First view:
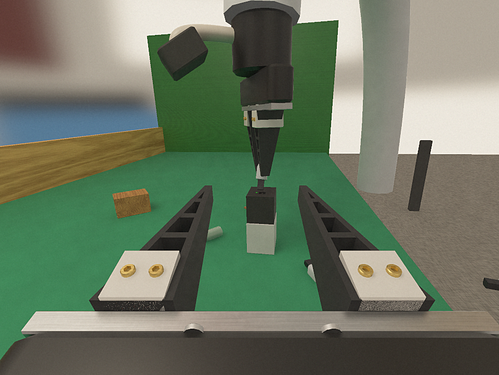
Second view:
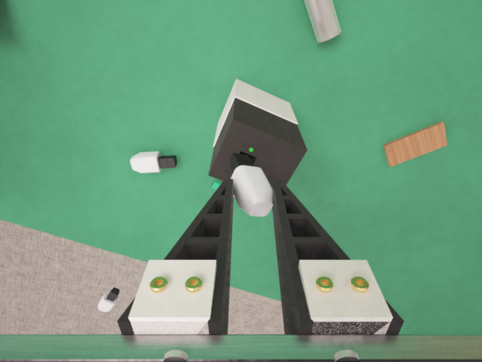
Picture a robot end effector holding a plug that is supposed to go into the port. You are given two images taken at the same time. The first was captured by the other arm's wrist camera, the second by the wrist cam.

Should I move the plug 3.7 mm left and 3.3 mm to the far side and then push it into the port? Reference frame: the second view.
Not yet. That move goes the wrong way. Tilt the plug's back end 18 degrees left and 12 degrees to the near side, pivoting on its tip. Turn it 2 degrees clockwise, as seen from its back end. Shift the plug 3.7 mm right and 3.3 mm to the far side. Then push it straight in.
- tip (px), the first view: (260,189)
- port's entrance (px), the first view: (262,192)
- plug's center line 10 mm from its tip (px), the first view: (261,181)
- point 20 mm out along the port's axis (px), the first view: (262,176)
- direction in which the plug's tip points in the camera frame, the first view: [-0.10, 0.99, -0.06]
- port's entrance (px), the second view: (245,160)
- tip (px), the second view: (237,159)
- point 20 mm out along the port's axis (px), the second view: (245,182)
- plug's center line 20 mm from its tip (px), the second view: (251,188)
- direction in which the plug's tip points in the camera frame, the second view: [-0.30, -0.66, 0.69]
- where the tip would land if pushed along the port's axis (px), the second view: (237,154)
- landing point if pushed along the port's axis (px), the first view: (260,194)
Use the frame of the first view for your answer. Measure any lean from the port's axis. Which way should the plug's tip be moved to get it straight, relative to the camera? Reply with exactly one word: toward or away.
away
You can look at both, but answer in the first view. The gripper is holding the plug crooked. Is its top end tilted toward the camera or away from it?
away
